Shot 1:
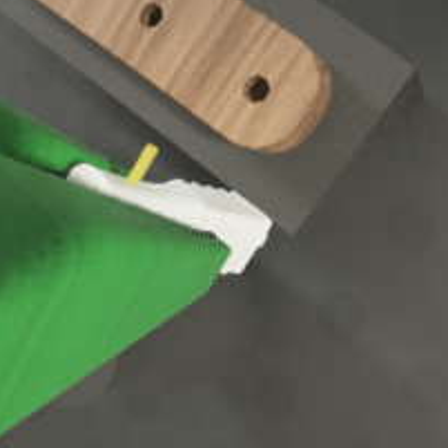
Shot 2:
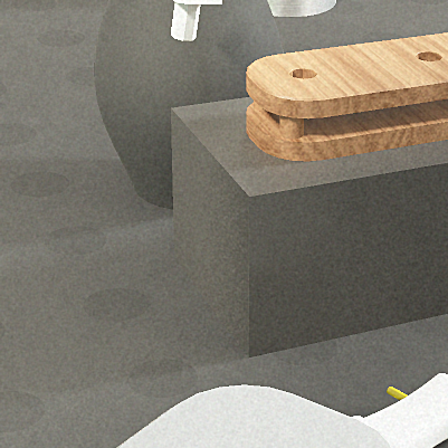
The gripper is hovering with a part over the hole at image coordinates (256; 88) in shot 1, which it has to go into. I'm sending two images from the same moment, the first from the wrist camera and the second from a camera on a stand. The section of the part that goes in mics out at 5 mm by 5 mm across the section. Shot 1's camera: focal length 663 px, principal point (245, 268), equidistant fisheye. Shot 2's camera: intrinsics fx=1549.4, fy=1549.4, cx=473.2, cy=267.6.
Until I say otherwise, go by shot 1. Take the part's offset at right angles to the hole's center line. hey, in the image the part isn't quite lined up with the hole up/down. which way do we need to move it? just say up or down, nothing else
up
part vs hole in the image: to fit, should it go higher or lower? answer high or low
high
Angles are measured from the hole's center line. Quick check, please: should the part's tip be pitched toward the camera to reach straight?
No
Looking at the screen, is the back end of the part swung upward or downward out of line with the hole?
upward
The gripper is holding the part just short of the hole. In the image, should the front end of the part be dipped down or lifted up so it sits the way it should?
up
